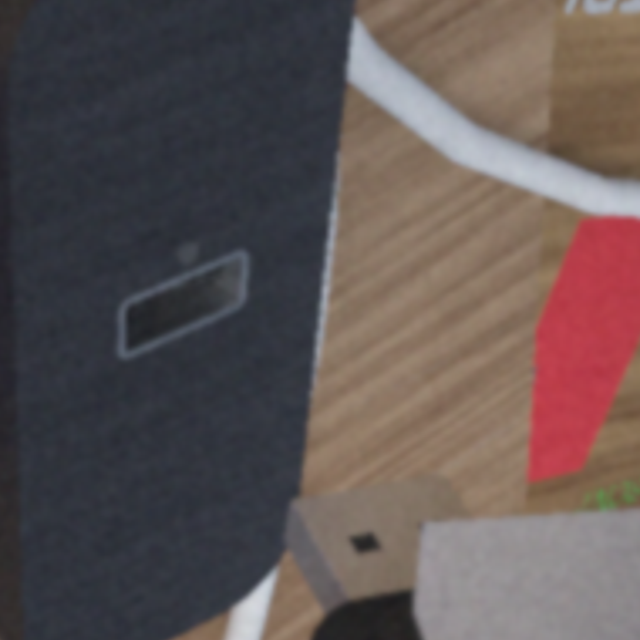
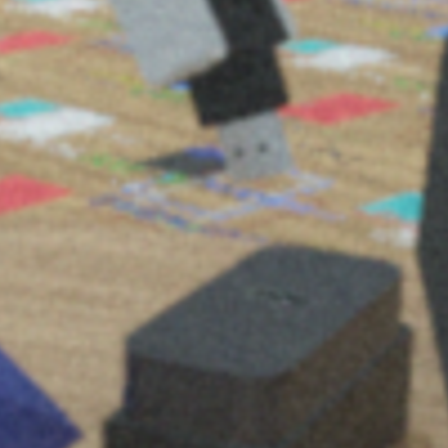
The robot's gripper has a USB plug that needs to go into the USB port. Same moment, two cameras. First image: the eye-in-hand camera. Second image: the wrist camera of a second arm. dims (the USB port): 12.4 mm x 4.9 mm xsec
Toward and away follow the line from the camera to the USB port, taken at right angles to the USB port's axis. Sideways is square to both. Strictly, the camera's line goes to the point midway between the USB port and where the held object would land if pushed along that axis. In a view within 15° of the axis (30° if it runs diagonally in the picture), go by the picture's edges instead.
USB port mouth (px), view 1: [183, 304]
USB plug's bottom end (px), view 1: [362, 506]
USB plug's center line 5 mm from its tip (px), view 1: [390, 552]
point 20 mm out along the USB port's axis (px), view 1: [350, 423]
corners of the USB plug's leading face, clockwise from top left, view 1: [289, 497], [443, 470], [432, 514], [282, 541]
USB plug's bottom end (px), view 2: [264, 175]
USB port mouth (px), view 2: [281, 297]
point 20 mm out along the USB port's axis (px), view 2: [284, 200]
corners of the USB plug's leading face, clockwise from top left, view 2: [232, 184], [242, 177], [296, 166], [286, 173]
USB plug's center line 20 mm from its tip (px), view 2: [233, 77]
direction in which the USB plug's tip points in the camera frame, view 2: [0.31, 0.94, 0.12]
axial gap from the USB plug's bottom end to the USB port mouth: 25.2 mm
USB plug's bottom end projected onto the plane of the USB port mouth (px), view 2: [259, 298]
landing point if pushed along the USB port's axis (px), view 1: [151, 346]

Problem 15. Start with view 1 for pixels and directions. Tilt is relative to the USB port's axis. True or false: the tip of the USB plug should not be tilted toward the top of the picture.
True

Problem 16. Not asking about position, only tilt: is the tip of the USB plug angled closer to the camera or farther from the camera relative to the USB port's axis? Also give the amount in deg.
farther, 11 degrees

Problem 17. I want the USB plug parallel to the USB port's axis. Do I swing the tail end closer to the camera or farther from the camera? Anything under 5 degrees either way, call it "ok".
farther

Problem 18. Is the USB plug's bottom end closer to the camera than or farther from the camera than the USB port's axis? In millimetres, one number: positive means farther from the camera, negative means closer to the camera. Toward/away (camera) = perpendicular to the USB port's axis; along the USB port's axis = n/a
-0.1

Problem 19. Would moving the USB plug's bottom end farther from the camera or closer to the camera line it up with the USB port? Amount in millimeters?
farther, 0.1 mm

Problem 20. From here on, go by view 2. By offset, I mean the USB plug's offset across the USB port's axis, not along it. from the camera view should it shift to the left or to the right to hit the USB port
to the right

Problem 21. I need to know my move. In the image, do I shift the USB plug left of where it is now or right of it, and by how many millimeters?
Right of it, 4.2 mm
